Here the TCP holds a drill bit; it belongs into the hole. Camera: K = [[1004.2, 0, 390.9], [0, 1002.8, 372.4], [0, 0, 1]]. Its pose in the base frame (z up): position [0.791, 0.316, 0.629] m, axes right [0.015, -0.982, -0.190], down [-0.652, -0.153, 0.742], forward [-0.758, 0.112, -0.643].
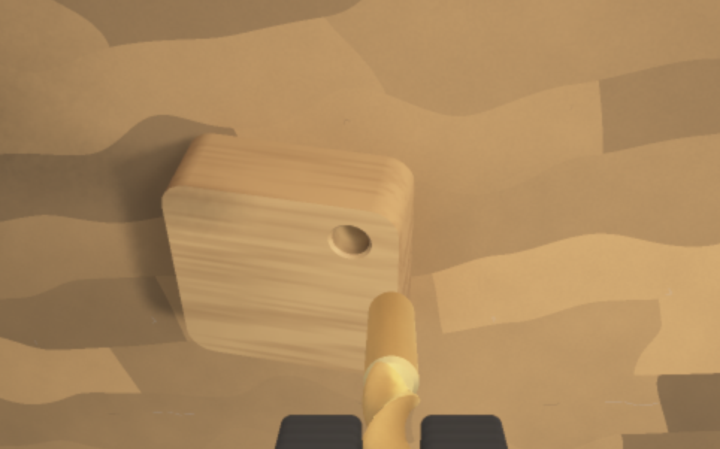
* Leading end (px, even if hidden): (391, 312)
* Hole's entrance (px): (349, 242)
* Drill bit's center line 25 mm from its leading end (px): (391, 358)
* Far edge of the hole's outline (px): (346, 255)
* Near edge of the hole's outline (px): (353, 228)
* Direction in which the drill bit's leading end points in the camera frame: [0.00, -0.36, 0.93]
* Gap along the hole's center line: 48.7 mm
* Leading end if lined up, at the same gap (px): (299, 394)
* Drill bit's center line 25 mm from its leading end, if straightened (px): (363, 415)
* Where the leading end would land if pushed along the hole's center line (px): (433, 154)
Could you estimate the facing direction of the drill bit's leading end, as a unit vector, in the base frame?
[-0.48, 0.16, -0.87]
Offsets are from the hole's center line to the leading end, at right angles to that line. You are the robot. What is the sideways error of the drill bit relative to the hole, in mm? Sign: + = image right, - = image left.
+12.6 mm
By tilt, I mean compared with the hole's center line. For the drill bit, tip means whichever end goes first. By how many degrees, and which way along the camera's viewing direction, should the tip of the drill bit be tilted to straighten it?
30° toward the camera
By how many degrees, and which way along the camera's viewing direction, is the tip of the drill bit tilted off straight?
30° away from the camera
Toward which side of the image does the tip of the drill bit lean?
Left
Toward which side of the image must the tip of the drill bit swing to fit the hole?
Right
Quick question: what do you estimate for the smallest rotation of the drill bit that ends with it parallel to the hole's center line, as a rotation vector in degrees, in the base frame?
[-10, -29, 0]
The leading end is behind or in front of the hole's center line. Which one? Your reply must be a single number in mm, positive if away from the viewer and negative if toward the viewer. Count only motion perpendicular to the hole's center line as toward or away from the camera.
-32.3
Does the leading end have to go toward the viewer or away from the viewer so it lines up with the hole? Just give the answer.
Away
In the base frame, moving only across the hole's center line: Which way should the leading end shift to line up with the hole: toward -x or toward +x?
-x
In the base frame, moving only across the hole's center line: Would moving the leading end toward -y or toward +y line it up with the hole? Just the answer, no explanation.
+y
